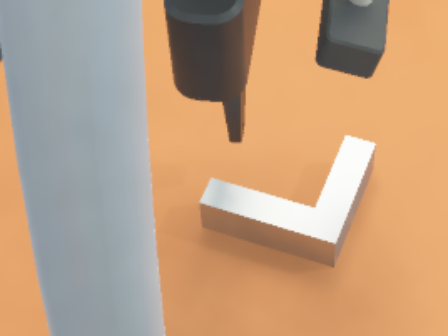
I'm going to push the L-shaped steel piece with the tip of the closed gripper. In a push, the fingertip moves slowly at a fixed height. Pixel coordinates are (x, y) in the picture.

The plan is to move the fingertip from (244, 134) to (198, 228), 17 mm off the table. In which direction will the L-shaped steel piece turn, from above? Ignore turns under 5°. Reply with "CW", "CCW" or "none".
CCW
